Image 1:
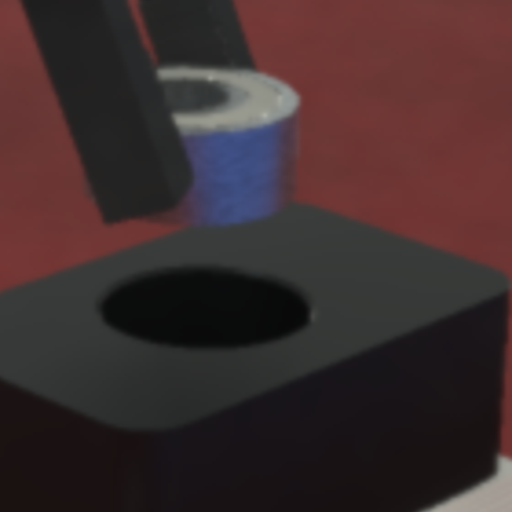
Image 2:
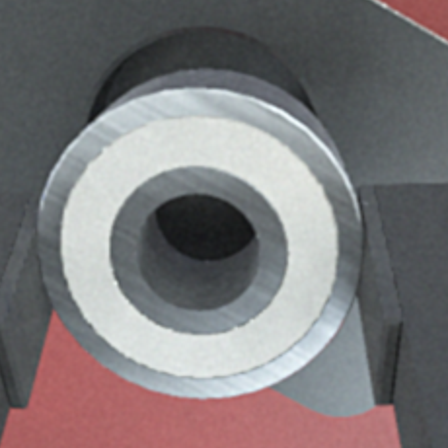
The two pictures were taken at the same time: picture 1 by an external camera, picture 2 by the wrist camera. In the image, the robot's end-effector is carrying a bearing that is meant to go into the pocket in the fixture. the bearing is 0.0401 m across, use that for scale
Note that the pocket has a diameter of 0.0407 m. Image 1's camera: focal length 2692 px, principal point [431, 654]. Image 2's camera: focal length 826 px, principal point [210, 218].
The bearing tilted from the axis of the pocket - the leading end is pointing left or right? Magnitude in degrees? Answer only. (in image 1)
0°
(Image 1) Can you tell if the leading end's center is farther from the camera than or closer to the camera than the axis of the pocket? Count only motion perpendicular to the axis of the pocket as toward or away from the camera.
closer
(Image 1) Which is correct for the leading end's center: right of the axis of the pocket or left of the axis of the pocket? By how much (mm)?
3.3 mm left
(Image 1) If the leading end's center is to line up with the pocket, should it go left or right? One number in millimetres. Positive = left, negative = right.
-3.3
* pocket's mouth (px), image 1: [206, 305]
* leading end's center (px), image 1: [189, 188]
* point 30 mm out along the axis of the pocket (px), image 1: [207, 156]
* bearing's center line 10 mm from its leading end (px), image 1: [189, 136]
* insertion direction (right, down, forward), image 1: [-0.05, 0.87, 0.49]
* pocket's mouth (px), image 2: [201, 154]
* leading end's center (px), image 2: [208, 211]
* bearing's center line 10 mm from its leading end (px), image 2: [202, 233]
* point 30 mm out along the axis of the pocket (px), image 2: [184, 204]
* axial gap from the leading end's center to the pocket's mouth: 24.5 mm
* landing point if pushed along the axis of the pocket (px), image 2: [217, 169]
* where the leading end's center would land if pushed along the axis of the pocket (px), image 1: [189, 309]
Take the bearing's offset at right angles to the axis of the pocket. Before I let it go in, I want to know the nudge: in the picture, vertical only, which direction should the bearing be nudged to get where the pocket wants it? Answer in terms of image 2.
Up
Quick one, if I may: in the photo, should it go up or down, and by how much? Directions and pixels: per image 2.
Up, 2.6 mm
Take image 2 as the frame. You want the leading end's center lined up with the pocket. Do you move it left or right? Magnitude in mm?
2.8 mm left
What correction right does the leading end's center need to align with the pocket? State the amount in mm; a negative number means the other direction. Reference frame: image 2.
-2.8
